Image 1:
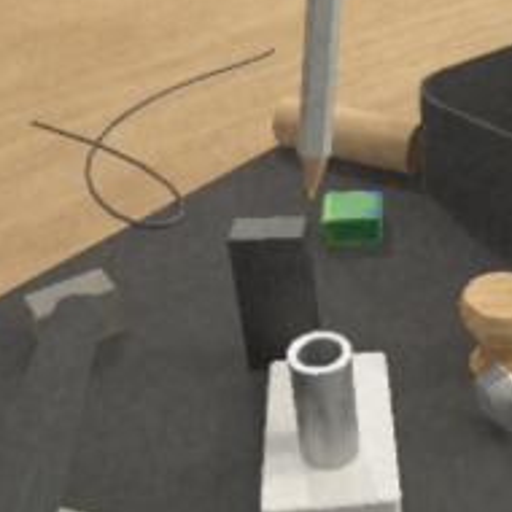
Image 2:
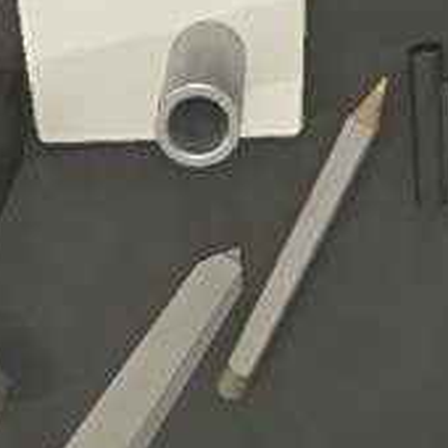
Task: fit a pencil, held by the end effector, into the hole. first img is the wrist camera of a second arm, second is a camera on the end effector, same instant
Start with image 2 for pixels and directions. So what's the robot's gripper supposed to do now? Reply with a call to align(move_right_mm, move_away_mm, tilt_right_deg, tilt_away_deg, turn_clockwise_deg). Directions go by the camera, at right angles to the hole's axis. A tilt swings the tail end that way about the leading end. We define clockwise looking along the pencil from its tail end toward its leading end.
align(-11.5, 5.0, 13, 7, 0)
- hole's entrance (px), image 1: (319, 351)
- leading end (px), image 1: (311, 199)
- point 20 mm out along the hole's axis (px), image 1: (313, 303)
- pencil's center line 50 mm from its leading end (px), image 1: (322, 19)
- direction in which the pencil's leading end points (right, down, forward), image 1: [-0.10, 0.94, 0.31]
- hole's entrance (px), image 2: (197, 127)
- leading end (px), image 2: (237, 251)
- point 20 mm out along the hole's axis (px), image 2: (192, 164)
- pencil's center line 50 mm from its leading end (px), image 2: (159, 367)
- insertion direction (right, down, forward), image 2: [0.13, -0.64, 0.76]
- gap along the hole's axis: 65 mm
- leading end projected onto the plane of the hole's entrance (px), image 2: (246, 111)
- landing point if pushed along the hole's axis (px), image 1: (330, 375)

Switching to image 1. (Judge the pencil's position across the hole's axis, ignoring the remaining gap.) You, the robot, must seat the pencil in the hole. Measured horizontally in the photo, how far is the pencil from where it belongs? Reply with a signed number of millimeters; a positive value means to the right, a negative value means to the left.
+3 mm

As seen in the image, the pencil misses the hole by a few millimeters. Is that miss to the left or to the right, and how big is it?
To the right, 3 mm

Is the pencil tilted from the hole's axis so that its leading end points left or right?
left
